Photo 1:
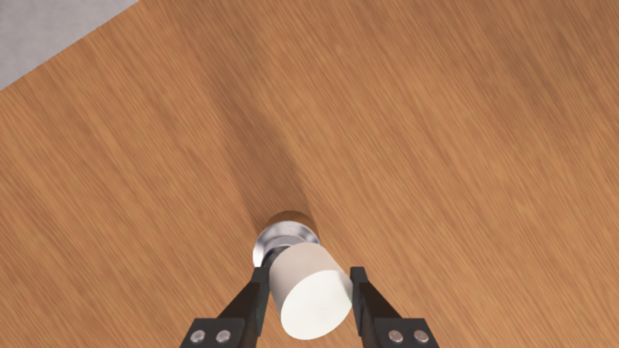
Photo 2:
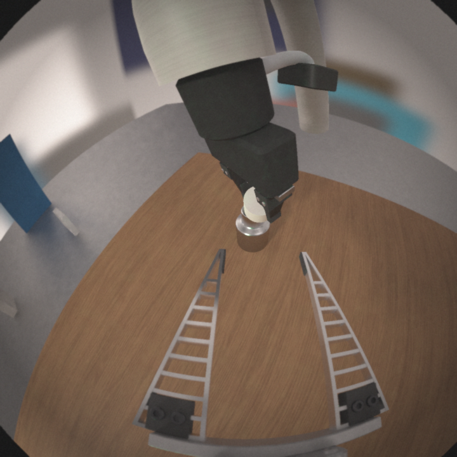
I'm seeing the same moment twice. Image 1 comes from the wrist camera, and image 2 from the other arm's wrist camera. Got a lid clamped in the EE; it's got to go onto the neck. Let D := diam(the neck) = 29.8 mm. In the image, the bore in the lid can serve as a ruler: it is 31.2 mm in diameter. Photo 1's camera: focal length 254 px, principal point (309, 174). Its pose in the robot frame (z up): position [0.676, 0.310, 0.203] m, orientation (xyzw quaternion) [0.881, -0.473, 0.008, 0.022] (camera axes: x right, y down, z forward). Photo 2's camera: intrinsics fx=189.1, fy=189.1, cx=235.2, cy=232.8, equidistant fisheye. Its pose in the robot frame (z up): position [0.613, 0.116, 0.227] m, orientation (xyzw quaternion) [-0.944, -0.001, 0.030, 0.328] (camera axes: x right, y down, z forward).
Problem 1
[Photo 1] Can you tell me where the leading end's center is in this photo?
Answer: (300, 272)

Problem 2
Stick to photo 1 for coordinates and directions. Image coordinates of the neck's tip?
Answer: (285, 270)

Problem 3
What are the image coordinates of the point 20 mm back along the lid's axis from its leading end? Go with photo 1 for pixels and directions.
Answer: (315, 298)

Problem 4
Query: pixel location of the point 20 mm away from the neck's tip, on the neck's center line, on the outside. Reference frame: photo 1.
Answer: (283, 287)

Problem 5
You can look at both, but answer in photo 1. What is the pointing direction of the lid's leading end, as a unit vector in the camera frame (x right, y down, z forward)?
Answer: [-0.37, -0.26, 0.89]

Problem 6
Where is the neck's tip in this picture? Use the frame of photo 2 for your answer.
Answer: (253, 209)

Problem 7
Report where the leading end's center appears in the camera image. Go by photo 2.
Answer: (258, 208)

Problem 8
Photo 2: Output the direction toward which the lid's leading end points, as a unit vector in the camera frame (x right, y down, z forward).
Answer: [0.06, 0.24, 0.97]

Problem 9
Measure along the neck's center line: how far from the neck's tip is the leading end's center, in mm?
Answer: 7.5 mm

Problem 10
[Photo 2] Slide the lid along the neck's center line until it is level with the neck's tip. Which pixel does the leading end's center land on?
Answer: (258, 212)

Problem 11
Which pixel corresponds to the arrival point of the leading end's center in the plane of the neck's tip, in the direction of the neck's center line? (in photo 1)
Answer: (300, 266)

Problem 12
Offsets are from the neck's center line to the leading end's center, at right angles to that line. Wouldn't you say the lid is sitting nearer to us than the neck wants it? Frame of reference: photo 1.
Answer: Yes

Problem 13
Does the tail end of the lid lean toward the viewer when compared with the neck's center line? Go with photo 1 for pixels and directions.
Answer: no

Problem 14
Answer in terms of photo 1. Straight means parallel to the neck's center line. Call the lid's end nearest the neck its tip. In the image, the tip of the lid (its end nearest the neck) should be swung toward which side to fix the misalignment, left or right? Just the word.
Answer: right

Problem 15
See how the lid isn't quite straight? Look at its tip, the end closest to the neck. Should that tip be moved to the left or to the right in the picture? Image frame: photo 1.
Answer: Right
